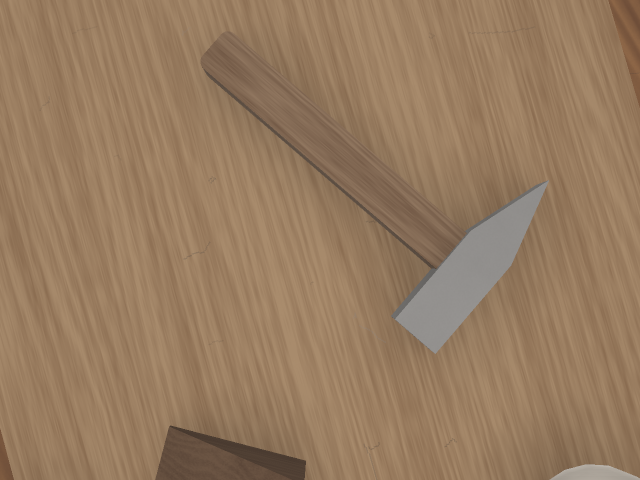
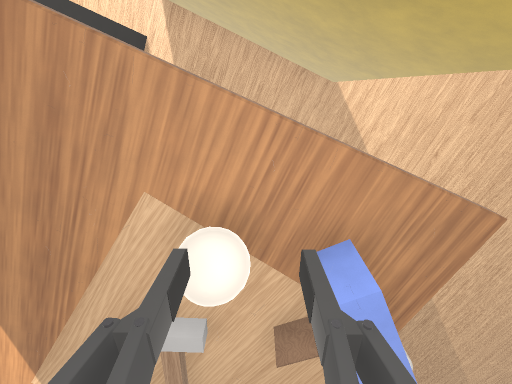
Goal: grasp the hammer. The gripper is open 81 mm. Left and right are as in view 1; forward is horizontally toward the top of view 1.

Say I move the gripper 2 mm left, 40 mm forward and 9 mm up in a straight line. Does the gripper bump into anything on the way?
No
